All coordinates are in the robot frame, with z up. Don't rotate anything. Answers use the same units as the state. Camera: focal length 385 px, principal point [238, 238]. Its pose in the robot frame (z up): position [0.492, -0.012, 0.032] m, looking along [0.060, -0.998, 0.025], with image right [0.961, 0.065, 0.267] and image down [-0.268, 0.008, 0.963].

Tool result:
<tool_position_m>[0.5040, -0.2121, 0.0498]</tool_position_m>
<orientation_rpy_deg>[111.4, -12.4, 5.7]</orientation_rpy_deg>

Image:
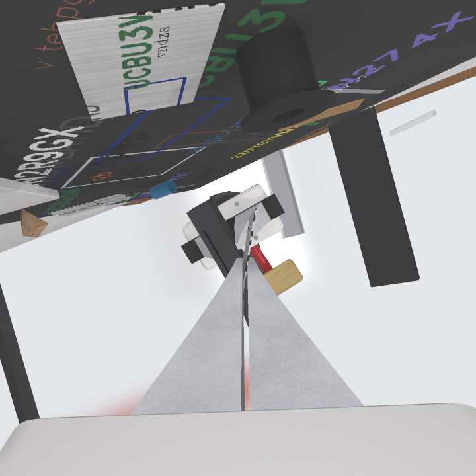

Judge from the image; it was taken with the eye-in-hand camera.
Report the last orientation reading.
[111.4, -12.4, 5.7]
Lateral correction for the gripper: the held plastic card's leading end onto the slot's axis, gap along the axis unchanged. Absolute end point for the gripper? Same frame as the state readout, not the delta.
[0.4869, -0.2149, 0.0537]
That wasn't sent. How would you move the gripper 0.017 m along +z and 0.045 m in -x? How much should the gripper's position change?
[-0.0450, 0.0000, 0.0170]
